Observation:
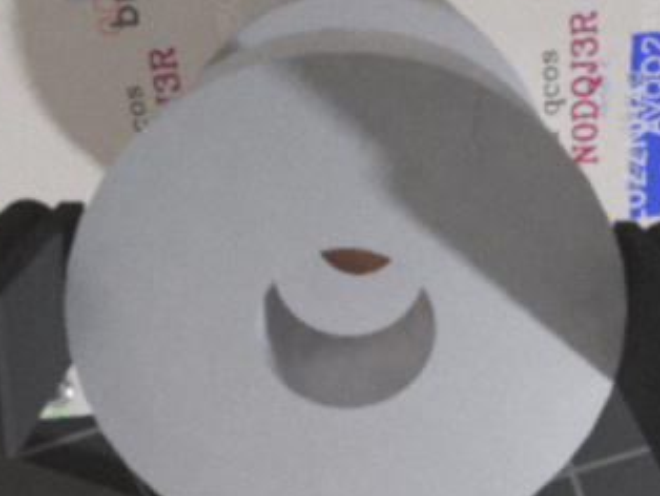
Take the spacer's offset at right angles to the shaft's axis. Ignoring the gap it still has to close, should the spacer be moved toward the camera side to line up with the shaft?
Yes
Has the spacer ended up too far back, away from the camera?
Yes
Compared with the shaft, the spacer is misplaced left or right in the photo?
Left
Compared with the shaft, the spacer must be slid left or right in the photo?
Right
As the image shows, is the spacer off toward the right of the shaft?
No
